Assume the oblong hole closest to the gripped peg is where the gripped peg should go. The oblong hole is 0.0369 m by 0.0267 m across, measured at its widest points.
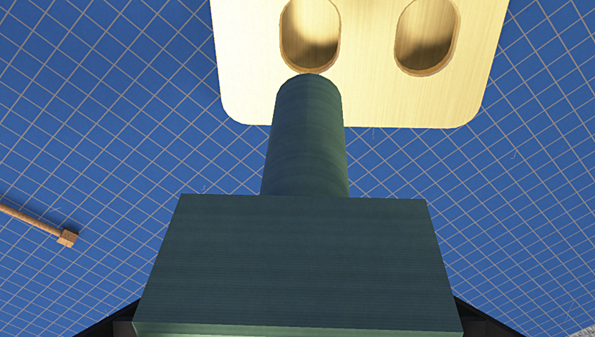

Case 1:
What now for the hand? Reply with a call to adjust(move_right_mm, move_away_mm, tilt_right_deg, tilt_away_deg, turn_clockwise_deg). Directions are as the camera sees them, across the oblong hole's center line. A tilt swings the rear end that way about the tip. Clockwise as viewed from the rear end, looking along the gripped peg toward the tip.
adjust(-0.9, -1.5, 0, 0, 0)

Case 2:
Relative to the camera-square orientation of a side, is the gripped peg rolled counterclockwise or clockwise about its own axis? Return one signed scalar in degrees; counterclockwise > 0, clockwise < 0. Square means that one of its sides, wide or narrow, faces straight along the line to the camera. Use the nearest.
1
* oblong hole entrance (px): (309, 36)
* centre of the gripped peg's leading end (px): (308, 117)
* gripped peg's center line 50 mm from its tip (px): (304, 219)
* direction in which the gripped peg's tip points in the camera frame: [0.04, -0.60, 0.80]
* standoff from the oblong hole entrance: 71.6 mm
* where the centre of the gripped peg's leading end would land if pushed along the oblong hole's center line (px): (311, 39)
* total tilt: 0°
